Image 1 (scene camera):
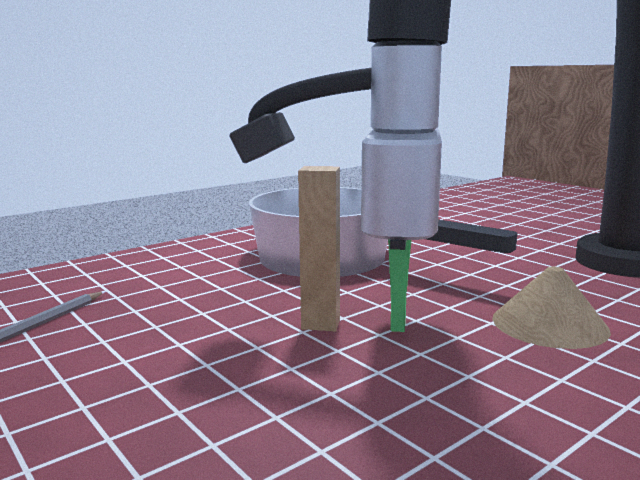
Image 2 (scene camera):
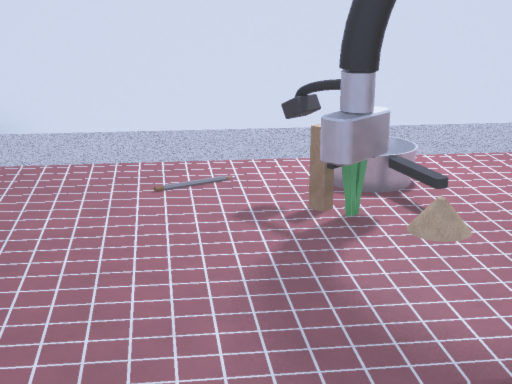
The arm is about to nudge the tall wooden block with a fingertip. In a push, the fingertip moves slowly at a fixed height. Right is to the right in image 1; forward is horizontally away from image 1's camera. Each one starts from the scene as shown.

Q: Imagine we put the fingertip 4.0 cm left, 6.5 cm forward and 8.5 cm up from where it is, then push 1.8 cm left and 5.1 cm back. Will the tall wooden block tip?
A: Yes

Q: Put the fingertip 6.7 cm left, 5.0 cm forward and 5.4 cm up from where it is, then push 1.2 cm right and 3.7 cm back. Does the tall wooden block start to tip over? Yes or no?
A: Yes
